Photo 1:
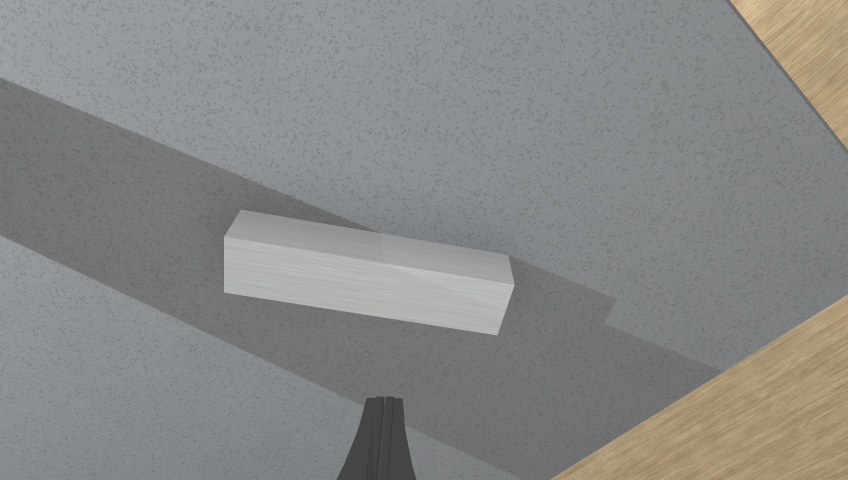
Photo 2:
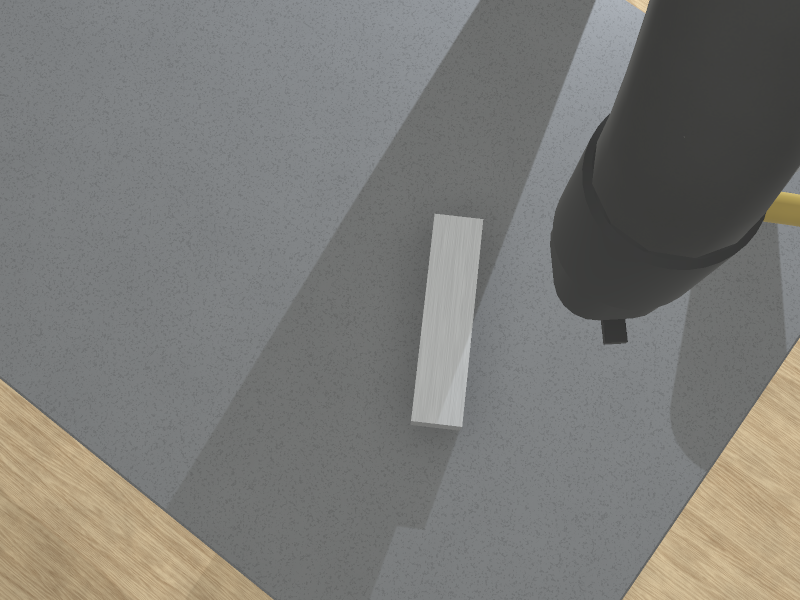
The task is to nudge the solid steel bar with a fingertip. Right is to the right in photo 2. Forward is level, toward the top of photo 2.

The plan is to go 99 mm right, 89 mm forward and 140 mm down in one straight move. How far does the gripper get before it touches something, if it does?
All the way
